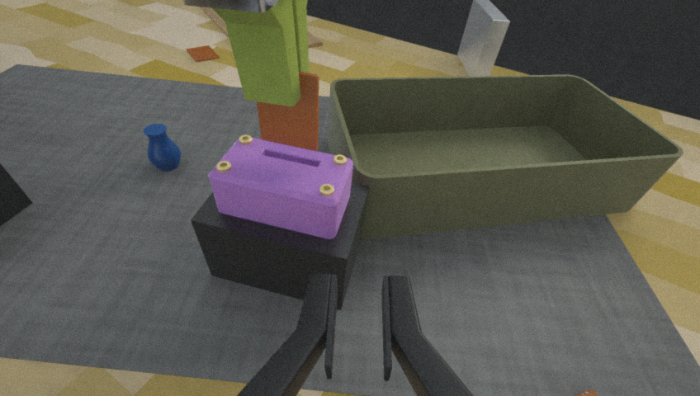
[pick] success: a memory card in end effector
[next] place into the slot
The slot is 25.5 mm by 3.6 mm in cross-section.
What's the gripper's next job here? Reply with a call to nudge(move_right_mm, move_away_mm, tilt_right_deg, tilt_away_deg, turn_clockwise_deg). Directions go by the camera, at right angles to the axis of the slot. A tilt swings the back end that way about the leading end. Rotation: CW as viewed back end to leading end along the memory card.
nudge(0.1, 0.3, 0, 0, 0)
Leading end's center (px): [289, 144]
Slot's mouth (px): [290, 157]
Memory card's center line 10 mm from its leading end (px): [288, 123]
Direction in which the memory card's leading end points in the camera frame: [-0.07, 0.71, 0.70]
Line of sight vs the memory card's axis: 54°
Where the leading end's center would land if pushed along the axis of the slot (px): [290, 158]
